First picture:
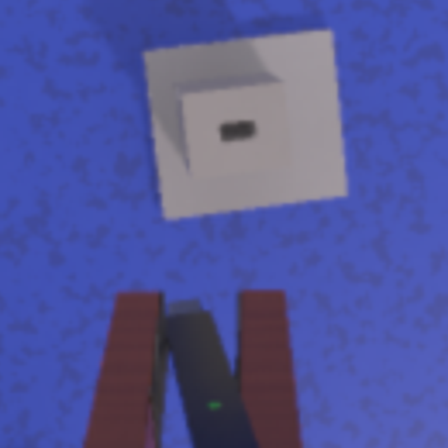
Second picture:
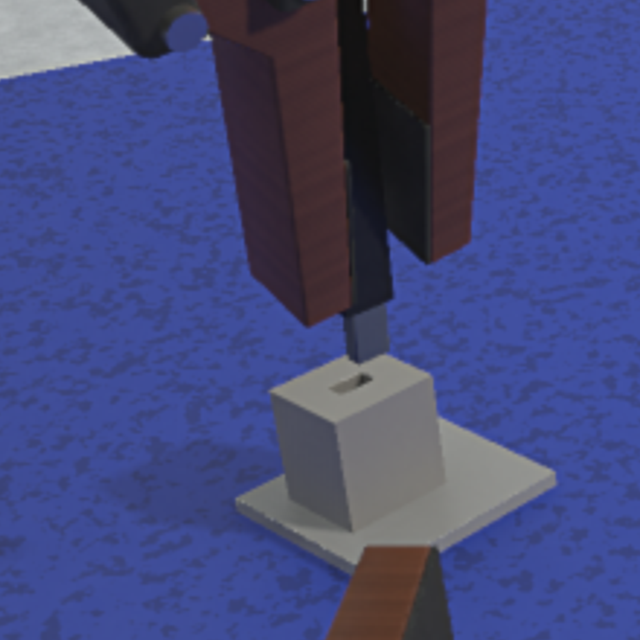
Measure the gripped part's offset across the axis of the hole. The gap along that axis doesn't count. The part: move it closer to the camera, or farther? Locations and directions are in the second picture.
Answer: Farther

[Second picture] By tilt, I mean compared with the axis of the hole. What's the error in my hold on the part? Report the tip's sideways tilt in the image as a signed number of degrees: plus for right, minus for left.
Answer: -2°

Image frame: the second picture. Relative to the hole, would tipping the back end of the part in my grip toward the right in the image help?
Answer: No

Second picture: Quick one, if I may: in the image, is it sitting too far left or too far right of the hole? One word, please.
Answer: right
